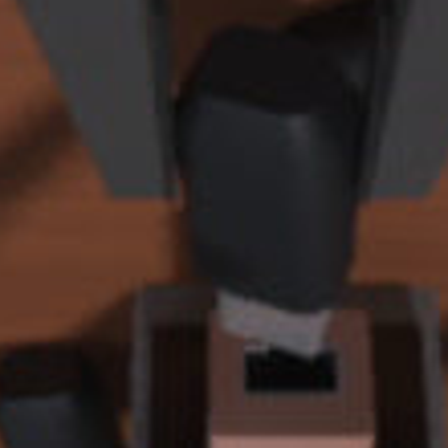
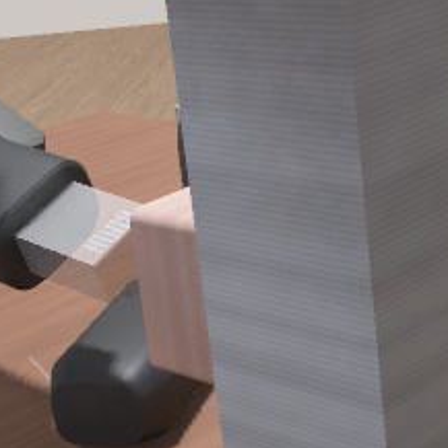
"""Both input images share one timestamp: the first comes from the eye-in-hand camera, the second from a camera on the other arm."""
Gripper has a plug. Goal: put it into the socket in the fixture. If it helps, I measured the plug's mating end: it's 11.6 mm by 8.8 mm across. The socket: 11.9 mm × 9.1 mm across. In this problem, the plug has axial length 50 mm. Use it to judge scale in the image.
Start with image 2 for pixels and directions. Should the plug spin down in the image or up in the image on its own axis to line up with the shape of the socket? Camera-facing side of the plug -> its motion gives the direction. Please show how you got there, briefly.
Across its tip, its midline runs from (102, 285) to (161, 226)
Matched to the socket, that would run from (98, 270) to (163, 241)
So it's rolled about 21° down in the image
So: up
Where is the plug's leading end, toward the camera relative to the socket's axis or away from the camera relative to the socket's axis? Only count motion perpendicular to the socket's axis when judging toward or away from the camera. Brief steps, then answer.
Image 2: tip at (132, 255), socket at (202, 264)
Image 1: tip at (276, 322), socket at (290, 371)
Let g be the gap along the axis, d the offset away from image 2's camera, and s the offset downward in image 2
s ≈ 0.8 mm
In image 2 it looks 8.8 mm out along the axis: 0.72 g - 0.69 d = 8.8
In image 1 it looks 5.9 mm out along the axis: 0.58 g + 0.42 d + 0.7 s = 5.9
Solving: g = 10.5 mm, d = -1.8 mm
So: toward
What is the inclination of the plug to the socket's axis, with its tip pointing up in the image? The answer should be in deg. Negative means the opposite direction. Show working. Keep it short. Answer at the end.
Tip at (132, 255)
20 mm back along its center line: (25, 217)
If it were straight, that would be at (33, 233)
The difference has a component of 14.0 px up in the image
At about 7.39 px/mm, that's 14.0 / 7.39 = 1.9 mm
Its back end leans asin(1.9 / 20) = 5° that way, so its tip points down in the image
So: -5
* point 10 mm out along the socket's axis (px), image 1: (292, 324)
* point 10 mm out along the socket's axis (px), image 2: (146, 251)
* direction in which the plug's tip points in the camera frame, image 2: [0.74, 0.24, -0.63]
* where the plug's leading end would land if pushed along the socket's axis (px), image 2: (190, 268)
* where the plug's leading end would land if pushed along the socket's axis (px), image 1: (275, 371)
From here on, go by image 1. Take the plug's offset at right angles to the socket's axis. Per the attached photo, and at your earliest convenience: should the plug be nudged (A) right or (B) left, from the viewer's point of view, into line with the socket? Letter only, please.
A
